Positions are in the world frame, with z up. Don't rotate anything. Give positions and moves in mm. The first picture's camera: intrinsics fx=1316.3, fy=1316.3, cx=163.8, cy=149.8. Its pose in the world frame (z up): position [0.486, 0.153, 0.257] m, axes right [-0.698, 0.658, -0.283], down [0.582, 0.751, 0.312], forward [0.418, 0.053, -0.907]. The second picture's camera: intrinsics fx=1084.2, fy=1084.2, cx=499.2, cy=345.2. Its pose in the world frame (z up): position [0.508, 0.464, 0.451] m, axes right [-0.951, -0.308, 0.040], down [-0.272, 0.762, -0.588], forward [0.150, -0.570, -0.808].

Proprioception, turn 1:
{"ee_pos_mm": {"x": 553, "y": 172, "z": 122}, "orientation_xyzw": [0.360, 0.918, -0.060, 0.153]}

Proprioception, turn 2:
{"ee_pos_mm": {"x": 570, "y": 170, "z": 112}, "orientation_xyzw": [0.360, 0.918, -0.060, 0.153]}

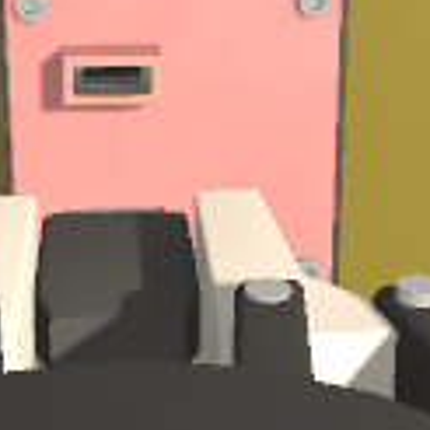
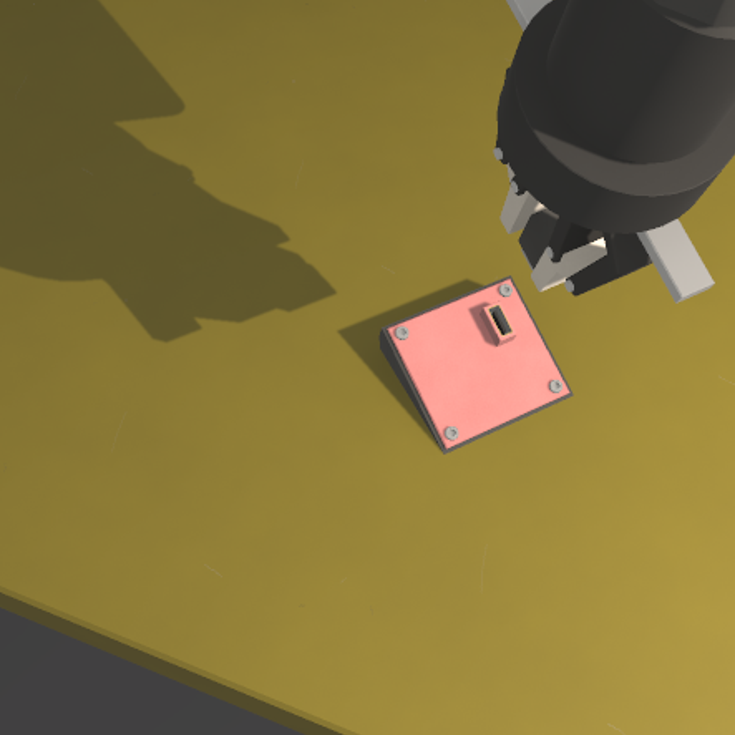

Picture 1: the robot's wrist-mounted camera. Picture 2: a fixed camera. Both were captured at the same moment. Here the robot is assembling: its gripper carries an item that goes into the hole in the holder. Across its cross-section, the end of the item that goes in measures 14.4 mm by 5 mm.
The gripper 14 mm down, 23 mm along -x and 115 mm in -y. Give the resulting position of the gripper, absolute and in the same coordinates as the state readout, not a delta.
{"x": 547, "y": 55, "z": 98}
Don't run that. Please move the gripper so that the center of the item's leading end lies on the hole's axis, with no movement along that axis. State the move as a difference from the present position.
{"x": 0, "y": 0, "z": 0}
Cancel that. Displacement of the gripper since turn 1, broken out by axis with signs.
{"x": 17, "y": -2, "z": -10}
